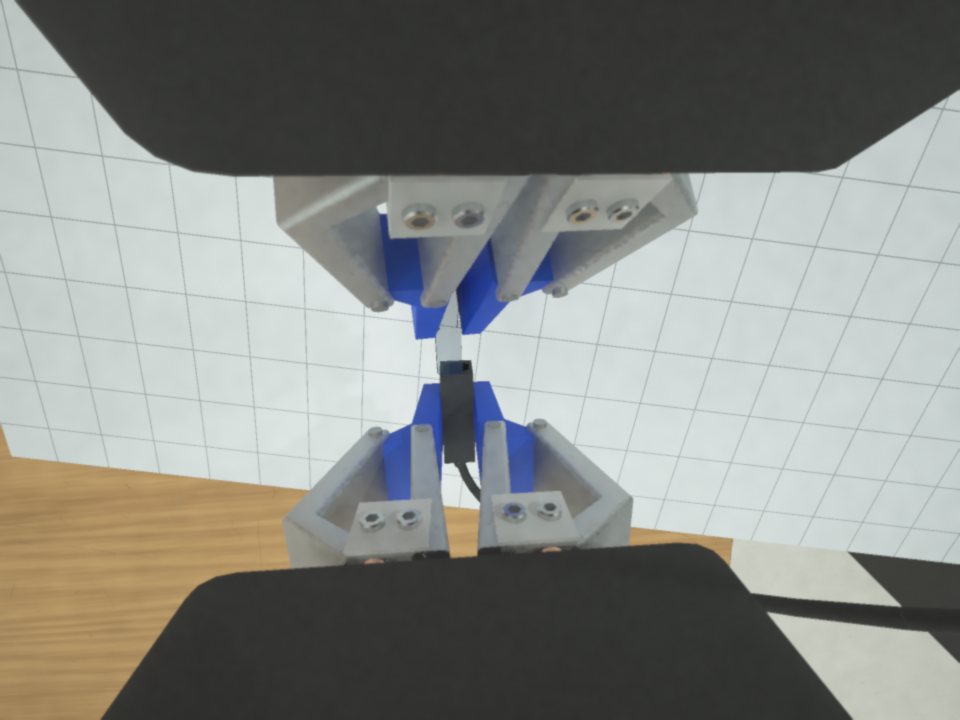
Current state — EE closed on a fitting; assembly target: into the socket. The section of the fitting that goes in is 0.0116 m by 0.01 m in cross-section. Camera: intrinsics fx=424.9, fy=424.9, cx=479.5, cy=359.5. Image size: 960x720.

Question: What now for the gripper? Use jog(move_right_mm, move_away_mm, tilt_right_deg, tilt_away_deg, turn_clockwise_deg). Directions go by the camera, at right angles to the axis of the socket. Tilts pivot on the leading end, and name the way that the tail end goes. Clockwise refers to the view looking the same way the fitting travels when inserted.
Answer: jog(2.5, 5.1, 0, 0, -1)
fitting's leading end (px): [449, 371]
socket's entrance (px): [455, 366]
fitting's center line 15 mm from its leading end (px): [448, 335]
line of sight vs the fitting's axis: 67 degrees
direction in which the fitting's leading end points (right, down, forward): [0.02, 0.93, 0.36]
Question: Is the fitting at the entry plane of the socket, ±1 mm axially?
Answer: yes
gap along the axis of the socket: 0 mm
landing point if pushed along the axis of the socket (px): [450, 372]
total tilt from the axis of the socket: 0 degrees
